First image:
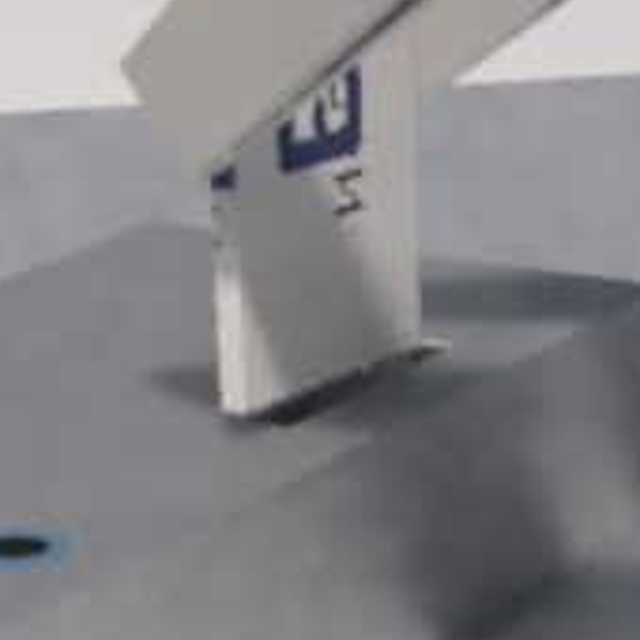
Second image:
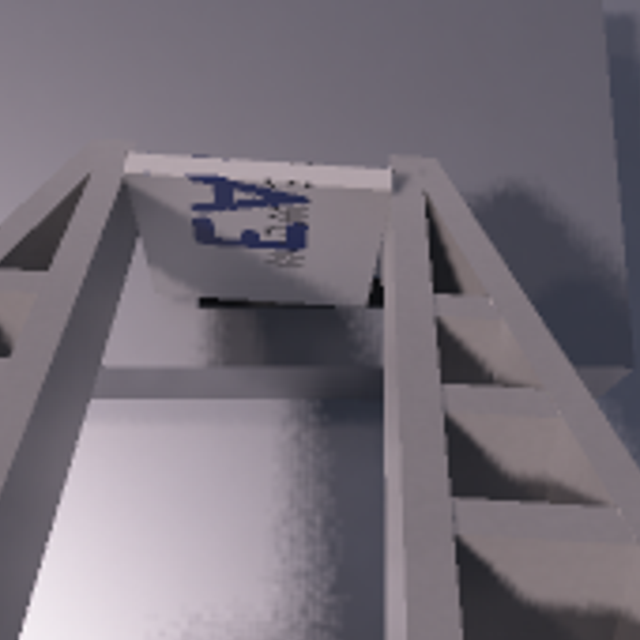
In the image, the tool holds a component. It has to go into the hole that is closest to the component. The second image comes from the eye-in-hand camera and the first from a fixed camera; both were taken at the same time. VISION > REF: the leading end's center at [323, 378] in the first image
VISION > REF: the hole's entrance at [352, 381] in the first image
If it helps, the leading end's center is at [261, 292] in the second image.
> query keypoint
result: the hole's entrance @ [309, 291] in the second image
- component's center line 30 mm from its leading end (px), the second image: [259, 179]
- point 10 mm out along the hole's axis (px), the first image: [354, 250]
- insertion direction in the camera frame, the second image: [0.00, 0.33, 0.94]
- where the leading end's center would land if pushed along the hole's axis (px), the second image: [261, 296]

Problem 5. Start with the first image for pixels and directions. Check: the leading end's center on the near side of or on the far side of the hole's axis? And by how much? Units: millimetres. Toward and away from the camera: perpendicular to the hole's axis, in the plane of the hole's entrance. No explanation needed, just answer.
near side, 5 mm

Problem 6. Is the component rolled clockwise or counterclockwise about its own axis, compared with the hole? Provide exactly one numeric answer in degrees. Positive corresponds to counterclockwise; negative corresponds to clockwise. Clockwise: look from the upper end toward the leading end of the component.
-3

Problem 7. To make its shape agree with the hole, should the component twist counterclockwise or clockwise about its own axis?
counterclockwise

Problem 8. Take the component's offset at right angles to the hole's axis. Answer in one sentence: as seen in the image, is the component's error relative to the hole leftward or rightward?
Its error is leftward.

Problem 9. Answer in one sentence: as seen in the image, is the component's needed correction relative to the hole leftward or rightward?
Its needed correction is rightward.
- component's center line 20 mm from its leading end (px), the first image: [314, 105]
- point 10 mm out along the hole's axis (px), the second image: [310, 266]
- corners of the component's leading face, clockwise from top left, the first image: [222, 412], [397, 345], [420, 347], [245, 414]
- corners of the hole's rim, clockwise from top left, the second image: [200, 277], [419, 278], [419, 306], [199, 306]
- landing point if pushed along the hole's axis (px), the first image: [323, 400]

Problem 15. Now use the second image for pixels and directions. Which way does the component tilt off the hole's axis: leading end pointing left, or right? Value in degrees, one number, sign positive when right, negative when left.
-2
